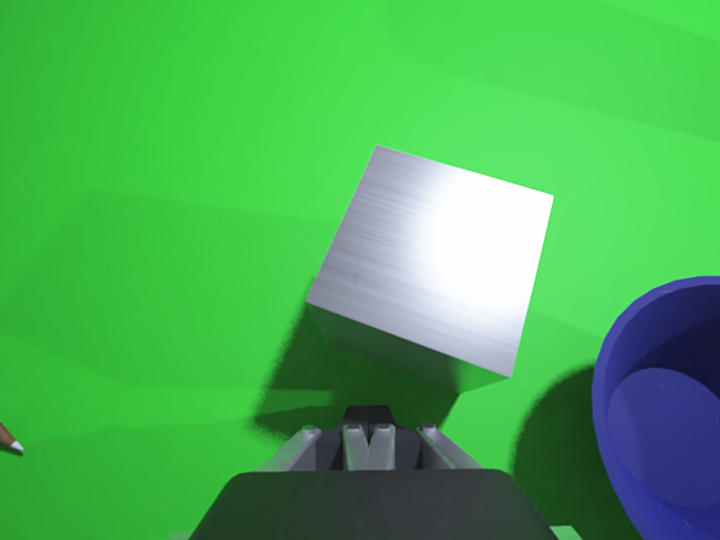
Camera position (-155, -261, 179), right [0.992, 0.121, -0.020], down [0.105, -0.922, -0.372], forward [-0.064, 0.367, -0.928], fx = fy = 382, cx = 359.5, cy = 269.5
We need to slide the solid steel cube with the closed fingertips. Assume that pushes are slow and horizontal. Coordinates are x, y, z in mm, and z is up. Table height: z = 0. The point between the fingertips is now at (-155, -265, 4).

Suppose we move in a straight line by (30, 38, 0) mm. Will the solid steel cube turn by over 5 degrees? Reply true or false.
true

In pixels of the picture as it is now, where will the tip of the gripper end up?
(444, 350)

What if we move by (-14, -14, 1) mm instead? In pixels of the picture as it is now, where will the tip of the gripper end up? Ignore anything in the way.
(329, 466)
